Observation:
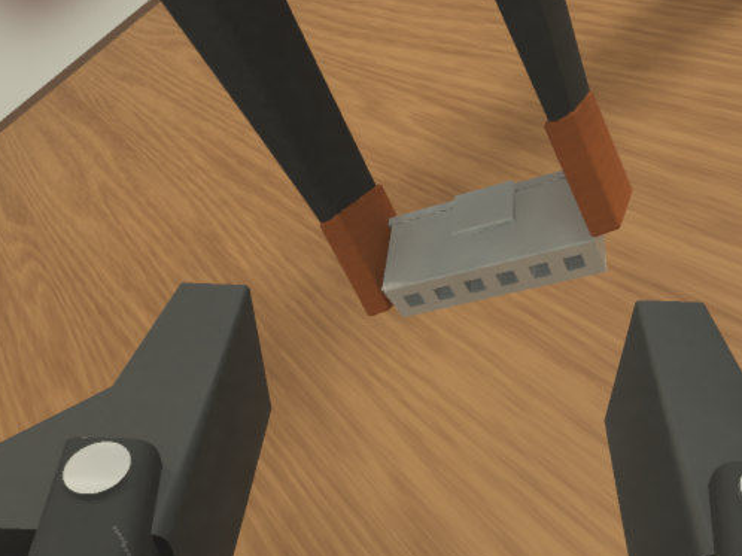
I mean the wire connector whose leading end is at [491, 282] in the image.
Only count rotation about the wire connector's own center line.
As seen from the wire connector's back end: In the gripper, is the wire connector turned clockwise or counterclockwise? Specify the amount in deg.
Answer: 8° counterclockwise
